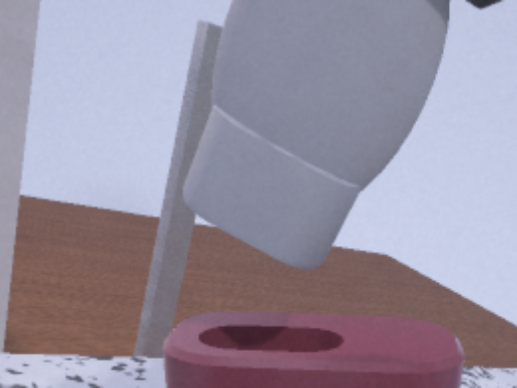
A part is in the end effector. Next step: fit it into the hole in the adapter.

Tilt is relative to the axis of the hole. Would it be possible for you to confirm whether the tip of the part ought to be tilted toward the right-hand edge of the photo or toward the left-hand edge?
It ought to be tilted toward the right-hand edge.
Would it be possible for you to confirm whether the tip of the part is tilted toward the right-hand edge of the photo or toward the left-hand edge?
It is tilted toward the left-hand edge.
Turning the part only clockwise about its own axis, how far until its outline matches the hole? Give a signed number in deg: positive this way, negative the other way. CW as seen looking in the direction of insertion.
-4
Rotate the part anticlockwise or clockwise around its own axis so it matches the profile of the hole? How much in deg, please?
anticlockwise, 4 degrees
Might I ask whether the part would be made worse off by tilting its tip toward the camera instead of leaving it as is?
No
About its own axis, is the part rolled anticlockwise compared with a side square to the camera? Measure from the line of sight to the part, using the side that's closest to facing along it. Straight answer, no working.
no
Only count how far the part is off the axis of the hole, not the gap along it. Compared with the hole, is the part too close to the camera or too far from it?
Too close
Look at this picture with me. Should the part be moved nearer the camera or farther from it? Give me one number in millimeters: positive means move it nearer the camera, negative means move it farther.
-1.5 mm
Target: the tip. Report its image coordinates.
(252, 229)
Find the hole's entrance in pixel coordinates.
(271, 338)
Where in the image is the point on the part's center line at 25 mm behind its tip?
(347, 14)
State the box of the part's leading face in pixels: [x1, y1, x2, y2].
[184, 191, 317, 269]
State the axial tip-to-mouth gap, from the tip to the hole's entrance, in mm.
14.1 mm
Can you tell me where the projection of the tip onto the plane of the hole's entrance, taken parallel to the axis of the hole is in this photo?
(254, 341)
